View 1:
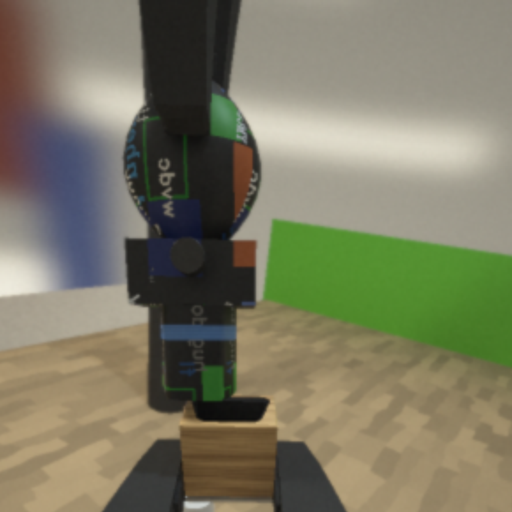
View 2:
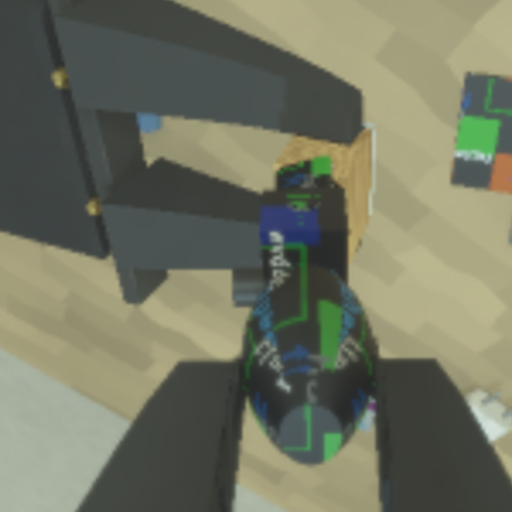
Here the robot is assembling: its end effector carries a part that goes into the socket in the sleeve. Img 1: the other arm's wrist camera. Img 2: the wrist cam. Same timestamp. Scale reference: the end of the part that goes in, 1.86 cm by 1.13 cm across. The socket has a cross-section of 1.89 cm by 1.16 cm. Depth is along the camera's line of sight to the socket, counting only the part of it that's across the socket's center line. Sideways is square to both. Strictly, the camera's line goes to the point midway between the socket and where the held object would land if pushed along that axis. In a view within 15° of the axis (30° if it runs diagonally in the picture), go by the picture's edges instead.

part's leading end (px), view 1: (198, 396)
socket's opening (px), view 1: (230, 408)
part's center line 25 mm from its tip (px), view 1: (195, 289)
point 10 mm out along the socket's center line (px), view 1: (229, 372)
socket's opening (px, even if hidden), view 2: (311, 220)
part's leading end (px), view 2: (304, 195)
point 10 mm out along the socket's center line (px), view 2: (297, 245)
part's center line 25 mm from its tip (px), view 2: (306, 267)
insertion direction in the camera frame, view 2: [0.24, -0.64, 0.73]
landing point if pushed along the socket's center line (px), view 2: (309, 187)
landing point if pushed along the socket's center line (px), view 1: (198, 408)

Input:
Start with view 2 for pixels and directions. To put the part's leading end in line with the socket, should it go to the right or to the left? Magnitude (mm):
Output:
3.7 mm right

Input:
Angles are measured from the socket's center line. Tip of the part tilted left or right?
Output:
Left

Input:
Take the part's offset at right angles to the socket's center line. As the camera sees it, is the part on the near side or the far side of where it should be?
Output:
the near side

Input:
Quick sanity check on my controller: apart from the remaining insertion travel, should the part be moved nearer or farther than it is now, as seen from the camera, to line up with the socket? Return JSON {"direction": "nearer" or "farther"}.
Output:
{"direction": "farther"}

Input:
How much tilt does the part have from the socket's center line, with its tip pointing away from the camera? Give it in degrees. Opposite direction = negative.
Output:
9

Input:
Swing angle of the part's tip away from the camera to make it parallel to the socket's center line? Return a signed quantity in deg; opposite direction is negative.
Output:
-9
